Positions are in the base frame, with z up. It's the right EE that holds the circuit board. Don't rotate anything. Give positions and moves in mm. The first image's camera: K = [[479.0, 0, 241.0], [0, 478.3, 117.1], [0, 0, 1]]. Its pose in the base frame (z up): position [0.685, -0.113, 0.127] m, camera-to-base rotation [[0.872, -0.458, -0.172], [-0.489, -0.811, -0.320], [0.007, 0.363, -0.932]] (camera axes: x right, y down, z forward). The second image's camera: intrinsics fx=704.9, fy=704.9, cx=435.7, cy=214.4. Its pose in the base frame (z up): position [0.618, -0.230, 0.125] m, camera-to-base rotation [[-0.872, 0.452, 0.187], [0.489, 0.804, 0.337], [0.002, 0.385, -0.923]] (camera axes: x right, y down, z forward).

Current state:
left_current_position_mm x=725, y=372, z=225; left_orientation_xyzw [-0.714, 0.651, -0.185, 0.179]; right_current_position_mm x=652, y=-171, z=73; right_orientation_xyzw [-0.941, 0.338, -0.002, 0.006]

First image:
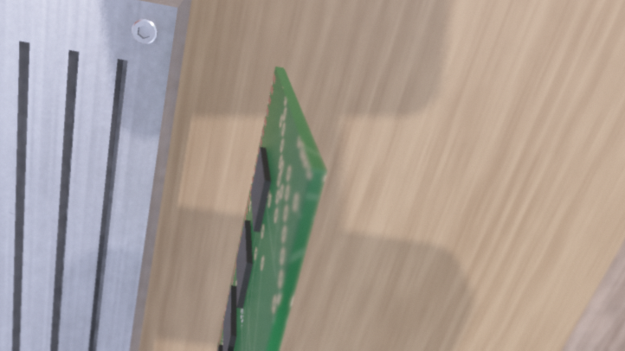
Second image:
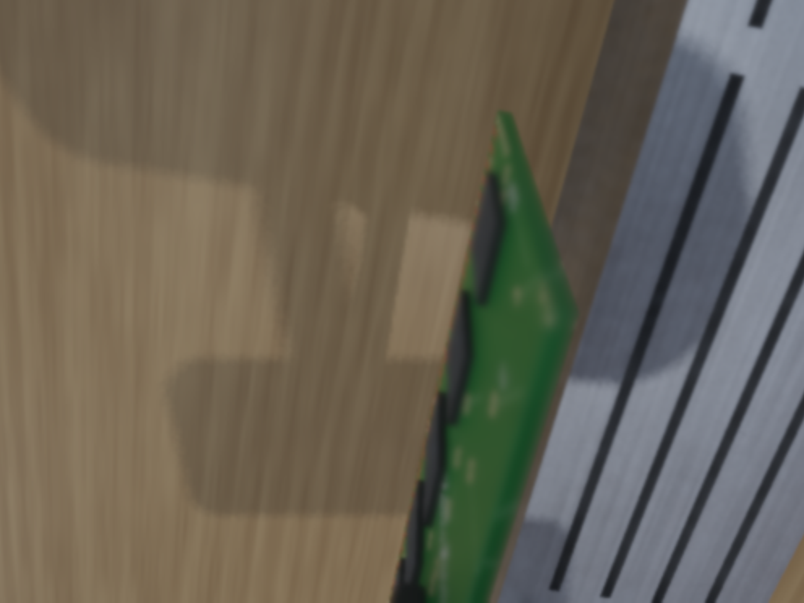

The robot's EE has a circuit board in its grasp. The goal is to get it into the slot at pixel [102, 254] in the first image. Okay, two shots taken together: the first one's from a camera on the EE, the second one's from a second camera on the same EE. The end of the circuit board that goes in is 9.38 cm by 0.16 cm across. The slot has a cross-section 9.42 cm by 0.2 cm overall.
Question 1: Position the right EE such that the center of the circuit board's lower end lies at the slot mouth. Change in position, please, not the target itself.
x=-27, y=14, z=-12
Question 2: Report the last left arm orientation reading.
[-0.714, 0.651, -0.185, 0.179]
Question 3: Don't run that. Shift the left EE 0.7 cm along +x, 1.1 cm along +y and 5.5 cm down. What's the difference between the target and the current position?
x=7, y=11, z=-55
